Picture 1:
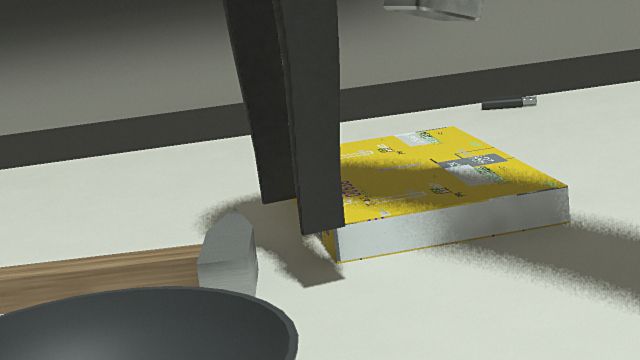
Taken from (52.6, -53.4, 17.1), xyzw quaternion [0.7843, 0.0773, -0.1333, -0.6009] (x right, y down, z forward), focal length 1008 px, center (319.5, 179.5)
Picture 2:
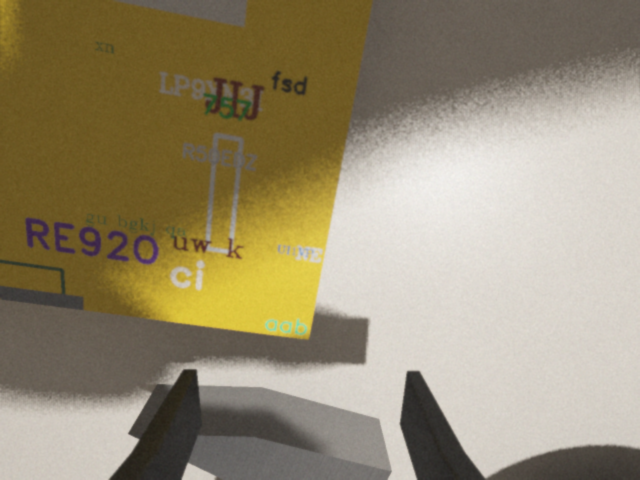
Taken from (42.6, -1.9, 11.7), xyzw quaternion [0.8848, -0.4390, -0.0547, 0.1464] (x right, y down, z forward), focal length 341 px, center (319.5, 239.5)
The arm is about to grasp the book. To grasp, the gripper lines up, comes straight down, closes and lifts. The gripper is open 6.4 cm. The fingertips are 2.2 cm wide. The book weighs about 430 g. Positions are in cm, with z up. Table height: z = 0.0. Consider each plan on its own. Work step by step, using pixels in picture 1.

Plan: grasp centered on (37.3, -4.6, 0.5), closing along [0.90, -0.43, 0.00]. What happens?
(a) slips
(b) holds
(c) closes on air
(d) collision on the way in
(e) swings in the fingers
Open fingertips: (297, 240) and (387, 255)
Their height above the table: 0.5 cm
Way in: clear.
The fingers overlap it by 1.6 cm from their tips.
They meet a corner or a slope.
That's too steep for friction to hold.
Answer: a

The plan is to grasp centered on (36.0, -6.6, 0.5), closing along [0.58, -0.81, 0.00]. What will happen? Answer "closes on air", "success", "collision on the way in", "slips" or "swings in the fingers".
Open fingertips: (288, 244) and (327, 277)
Their height above the table: 0.5 cm
Way in: clear.
Between the pads: nothing. They close 0.5 cm to the side of it.
Answer: closes on air
